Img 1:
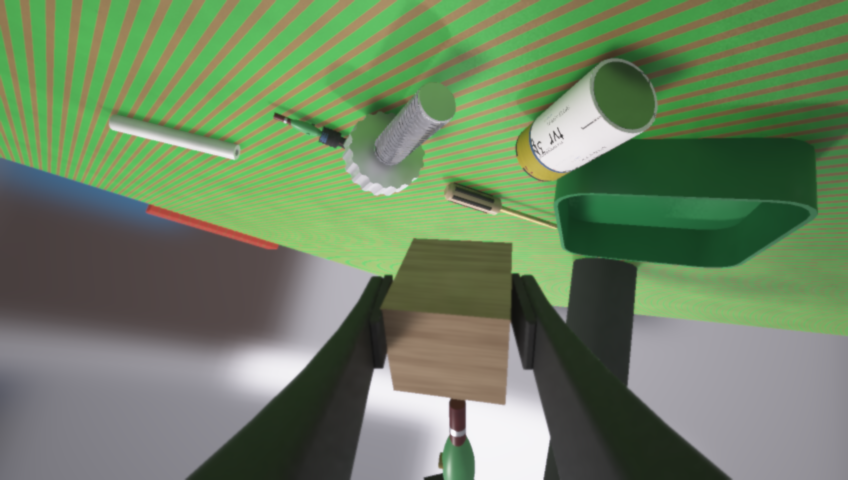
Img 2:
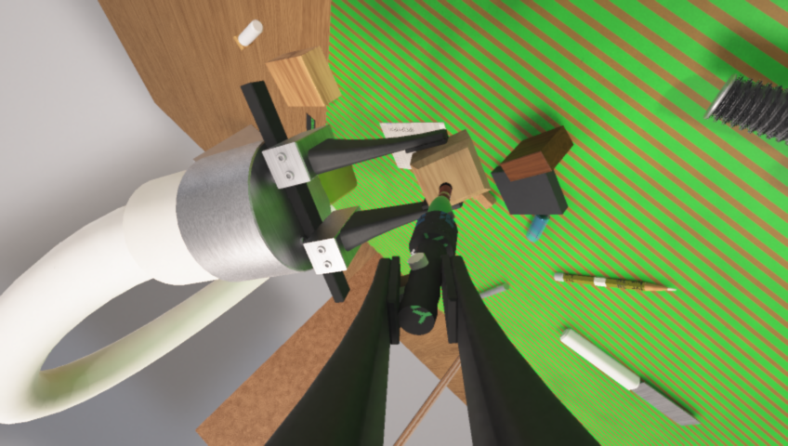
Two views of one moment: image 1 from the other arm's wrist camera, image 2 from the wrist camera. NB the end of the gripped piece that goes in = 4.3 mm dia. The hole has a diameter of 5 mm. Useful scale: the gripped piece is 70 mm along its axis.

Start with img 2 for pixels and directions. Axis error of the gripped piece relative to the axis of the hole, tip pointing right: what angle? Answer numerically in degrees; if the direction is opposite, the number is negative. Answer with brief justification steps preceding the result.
Tip at [445, 190]
50 mm back along its center line: [429, 263]
If it were straight, that would be at [454, 256]
The difference has a component of 25.9 px left
At about 4.28 px/mm, that's 25.9 / 4.28 = 6.1 mm
Its rear end leans asin(6.1 / 50) = 7° that way, so its tip points right
Answer: +7

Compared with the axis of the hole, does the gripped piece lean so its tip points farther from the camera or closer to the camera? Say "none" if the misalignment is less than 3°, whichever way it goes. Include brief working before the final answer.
Tip at [445, 190]
50 mm back along its center line: [429, 263]
If it were straight, that would be at [454, 256]
The difference has a component of 4.9 px farther from the camera
At about 3.76 px/mm, that's 4.9 / 3.76 = 1.3 mm
Its rear end leans asin(1.3 / 50) = 1° that way, so its tip points closer to the camera
Answer: none

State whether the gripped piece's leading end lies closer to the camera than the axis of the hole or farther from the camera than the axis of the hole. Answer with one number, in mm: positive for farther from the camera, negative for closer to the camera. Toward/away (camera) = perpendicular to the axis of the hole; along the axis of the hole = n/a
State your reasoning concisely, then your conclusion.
Img 2: tip at [445, 190], hole at [445, 188]
Img 1: tip at [457, 402], hole at [442, 368]
Let g be the gap along the axis, d the offset away from img 2's camera, and s the offset to the right in img 2
s ≈ -0.1 mm
In img 2 it looks 0.7 mm out along the axis: 0.3 g + 0.95 d = 0.7
In img 1 it looks 7.9 mm out along the axis: 0.67 g + 0.04 d - 0.74 s = 7.9
Solving: g = 11.9 mm, d = -3.0 mm
Answer: -3.0
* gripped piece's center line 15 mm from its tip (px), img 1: [458, 447]
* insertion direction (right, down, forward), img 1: [-0.06, -0.87, -0.49]
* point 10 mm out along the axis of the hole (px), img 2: [446, 196]
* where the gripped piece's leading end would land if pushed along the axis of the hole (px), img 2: [444, 181]
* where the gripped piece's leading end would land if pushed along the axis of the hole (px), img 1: [455, 367]

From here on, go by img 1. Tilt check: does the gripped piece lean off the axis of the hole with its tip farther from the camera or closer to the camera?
farther

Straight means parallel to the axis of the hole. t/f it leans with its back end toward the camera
true
